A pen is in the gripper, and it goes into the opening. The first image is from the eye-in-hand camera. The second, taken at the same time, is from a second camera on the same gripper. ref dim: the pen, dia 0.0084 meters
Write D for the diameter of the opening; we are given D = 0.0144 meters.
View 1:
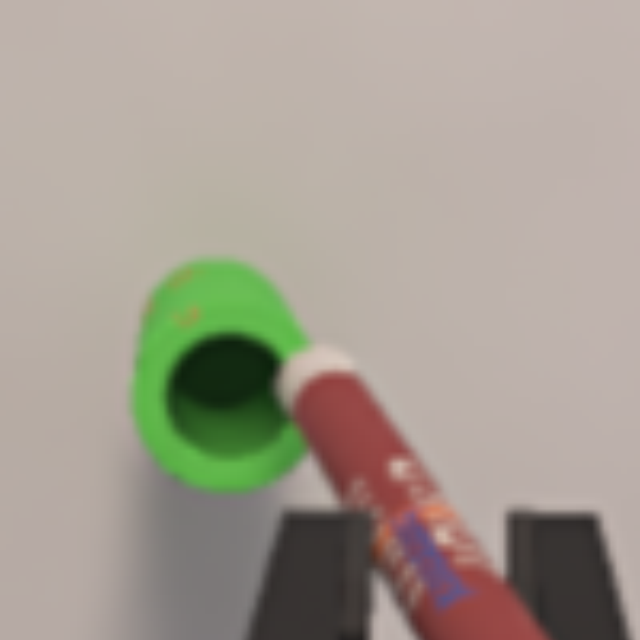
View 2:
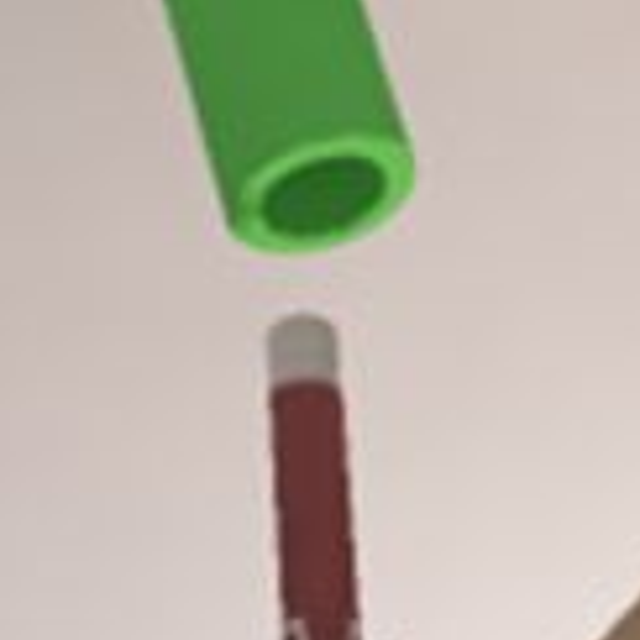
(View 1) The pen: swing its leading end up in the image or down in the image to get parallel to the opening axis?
down

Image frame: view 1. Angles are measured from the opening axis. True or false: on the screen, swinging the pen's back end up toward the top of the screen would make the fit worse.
False

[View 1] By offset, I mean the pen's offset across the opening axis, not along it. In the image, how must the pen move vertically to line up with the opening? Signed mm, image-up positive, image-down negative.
-3 mm

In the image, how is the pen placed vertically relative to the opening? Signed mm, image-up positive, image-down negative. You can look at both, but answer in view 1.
+3 mm

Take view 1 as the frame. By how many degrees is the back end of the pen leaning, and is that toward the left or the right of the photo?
7°, toward the right.

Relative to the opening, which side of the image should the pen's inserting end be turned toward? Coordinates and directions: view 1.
Right
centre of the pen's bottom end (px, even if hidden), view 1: [315, 381]
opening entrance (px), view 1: [229, 398]
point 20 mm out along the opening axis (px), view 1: [235, 426]
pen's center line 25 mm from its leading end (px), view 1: [366, 462]
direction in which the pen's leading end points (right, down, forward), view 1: [-0.25, -0.33, 0.91]
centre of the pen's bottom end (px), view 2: [301, 328]
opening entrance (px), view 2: [322, 199]
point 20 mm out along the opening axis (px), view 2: [371, 359]
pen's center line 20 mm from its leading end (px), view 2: [312, 489]
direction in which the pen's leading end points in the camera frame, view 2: [-0.06, -0.93, 0.35]
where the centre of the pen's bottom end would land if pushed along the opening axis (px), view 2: [278, 248]
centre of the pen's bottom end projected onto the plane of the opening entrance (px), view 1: [308, 369]

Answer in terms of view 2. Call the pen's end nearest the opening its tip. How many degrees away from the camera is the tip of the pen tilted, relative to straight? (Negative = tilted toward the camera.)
6°

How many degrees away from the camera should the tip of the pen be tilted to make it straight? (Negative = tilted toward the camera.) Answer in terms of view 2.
-6°
